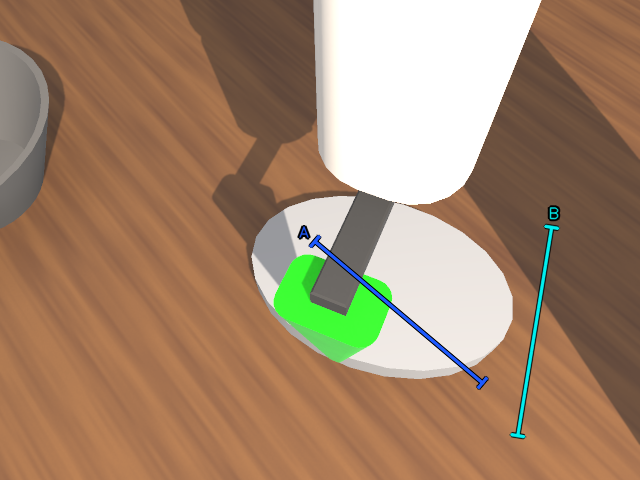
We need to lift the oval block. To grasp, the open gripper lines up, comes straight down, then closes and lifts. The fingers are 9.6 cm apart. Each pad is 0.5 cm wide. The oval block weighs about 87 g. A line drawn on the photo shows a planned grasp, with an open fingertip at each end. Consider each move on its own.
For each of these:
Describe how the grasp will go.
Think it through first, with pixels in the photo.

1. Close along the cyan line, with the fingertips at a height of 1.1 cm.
Open fingertips: (517, 435) and (551, 227)
Way in: clear.
Between the pads: nothing. They close 0.8 cm to the side of it.
Answer: The fingers miss it, and close on air.

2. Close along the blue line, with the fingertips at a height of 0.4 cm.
Open fingertips: (314, 241) and (482, 382)
Way in: a finger hits the oval block at (317, 228).
Answer: A finger hits the oval block on the way in.
